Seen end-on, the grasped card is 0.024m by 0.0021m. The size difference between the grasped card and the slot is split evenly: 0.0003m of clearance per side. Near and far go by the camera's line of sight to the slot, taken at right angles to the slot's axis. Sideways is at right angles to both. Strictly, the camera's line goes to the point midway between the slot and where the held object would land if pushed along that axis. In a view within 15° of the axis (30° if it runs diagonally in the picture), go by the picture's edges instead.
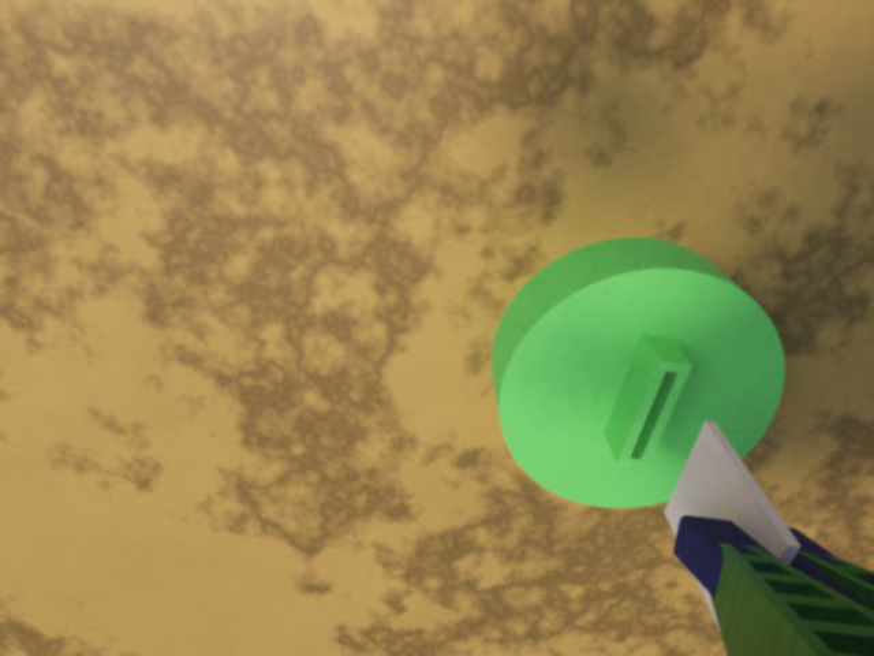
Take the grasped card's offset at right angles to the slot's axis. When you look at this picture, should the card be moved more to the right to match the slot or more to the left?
left
